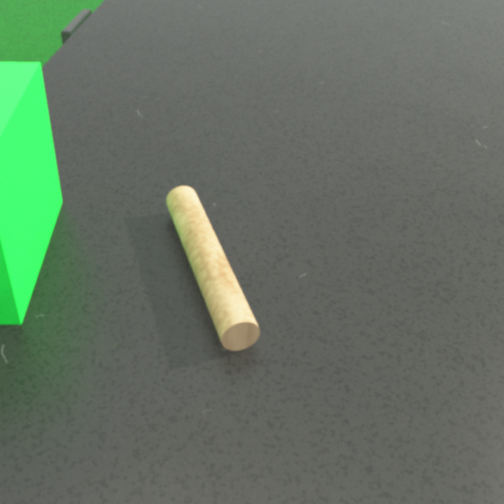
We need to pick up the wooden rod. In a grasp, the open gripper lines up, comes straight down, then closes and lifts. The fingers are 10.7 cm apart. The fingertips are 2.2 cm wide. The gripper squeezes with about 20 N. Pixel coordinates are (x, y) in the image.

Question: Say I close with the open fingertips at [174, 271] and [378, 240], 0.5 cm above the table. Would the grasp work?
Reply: Yes.
